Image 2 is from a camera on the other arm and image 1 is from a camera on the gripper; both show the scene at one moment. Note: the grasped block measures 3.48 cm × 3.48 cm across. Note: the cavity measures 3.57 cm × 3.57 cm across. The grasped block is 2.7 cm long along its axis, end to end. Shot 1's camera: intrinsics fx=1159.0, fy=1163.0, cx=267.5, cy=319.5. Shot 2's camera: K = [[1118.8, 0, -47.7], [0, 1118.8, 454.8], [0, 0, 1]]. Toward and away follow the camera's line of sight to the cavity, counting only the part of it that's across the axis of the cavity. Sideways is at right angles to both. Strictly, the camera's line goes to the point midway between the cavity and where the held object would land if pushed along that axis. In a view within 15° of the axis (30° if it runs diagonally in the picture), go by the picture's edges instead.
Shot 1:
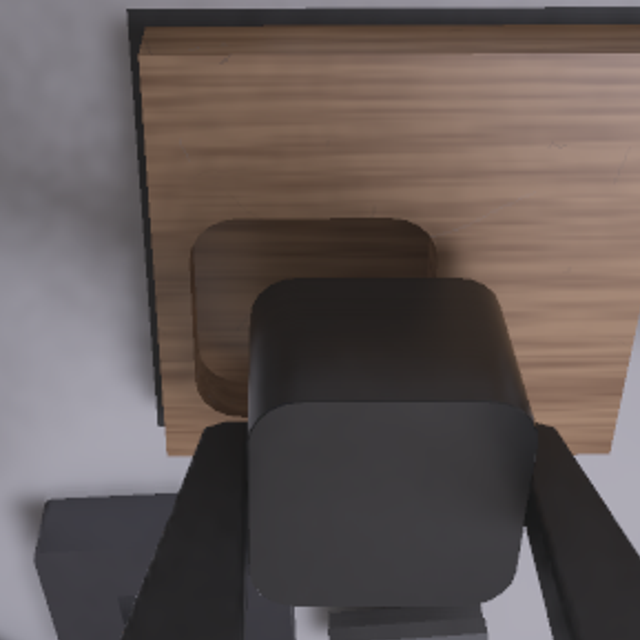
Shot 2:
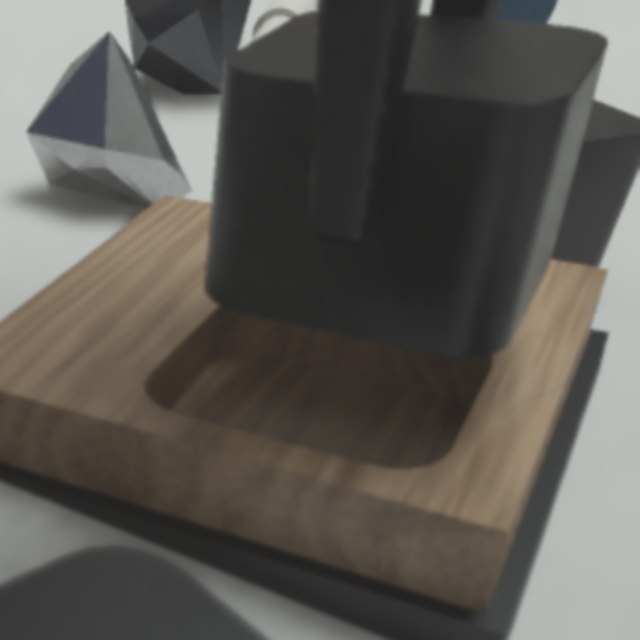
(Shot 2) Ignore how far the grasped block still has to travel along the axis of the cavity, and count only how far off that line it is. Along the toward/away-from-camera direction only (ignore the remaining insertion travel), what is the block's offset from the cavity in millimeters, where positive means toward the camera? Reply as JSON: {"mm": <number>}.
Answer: {"mm": -7.4}
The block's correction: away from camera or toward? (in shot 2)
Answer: Toward the camera.
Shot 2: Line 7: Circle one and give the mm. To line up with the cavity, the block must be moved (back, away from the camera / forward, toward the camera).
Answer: Forward, toward the camera, 7.4 mm
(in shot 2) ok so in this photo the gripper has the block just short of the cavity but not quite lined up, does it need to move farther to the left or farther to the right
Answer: farther to the left
